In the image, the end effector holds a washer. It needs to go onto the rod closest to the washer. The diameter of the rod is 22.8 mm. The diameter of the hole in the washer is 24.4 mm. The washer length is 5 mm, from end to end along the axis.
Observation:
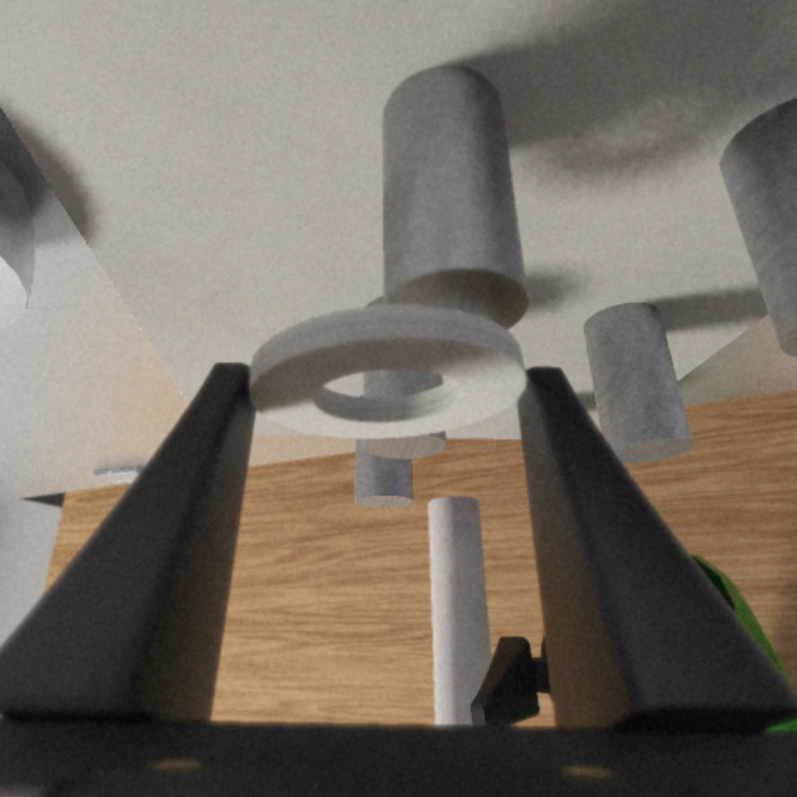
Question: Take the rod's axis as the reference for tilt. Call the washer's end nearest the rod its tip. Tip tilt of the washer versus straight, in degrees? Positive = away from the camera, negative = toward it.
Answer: -2°
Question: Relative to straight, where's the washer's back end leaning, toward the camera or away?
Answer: It's leaning away from the camera.
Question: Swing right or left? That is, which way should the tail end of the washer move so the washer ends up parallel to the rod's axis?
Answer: Left
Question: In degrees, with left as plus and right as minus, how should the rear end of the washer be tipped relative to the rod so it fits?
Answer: +2°
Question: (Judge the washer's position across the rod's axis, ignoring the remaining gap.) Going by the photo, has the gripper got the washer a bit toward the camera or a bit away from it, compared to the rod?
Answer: A bit away from the camera, 7 mm.
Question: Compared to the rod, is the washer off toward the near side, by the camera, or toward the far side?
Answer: Toward the far side, 7 mm.
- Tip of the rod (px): (455, 311)
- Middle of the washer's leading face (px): (386, 371)
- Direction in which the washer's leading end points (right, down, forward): [-0.05, -0.93, 0.37]
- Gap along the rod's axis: 7 mm
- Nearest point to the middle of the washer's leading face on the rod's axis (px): (457, 348)
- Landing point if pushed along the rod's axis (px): (386, 336)
